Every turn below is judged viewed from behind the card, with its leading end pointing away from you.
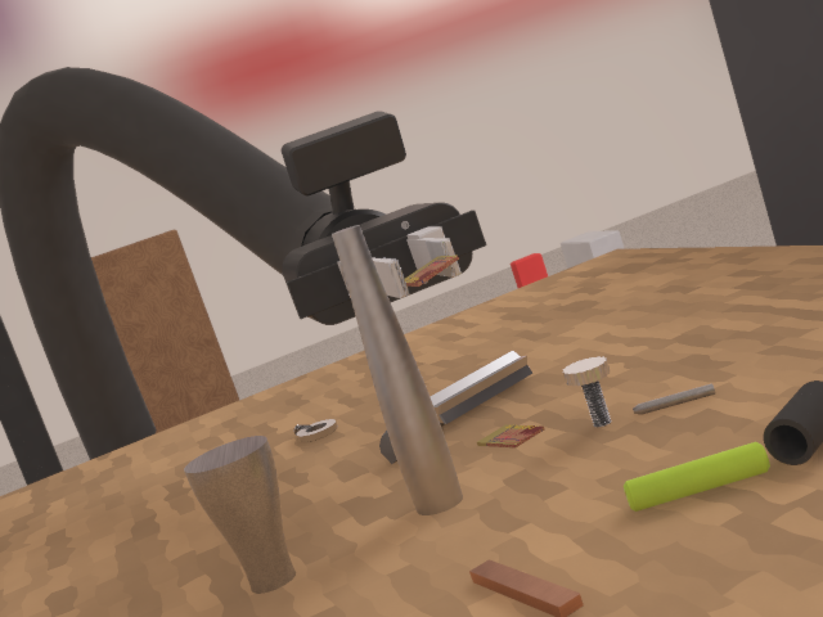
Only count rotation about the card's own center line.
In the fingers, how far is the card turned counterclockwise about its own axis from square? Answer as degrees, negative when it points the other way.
-12

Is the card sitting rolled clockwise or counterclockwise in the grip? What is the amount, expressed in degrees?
clockwise, 12 degrees
